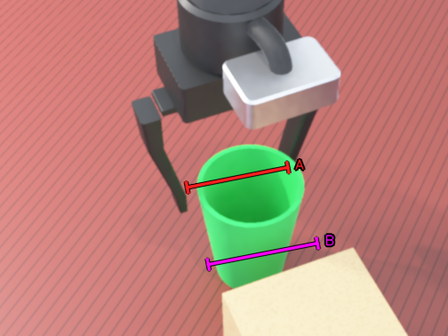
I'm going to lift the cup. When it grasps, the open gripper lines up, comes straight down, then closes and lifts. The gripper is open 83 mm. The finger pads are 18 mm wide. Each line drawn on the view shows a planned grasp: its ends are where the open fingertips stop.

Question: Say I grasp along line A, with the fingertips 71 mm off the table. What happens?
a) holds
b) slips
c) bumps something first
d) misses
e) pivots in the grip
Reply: b
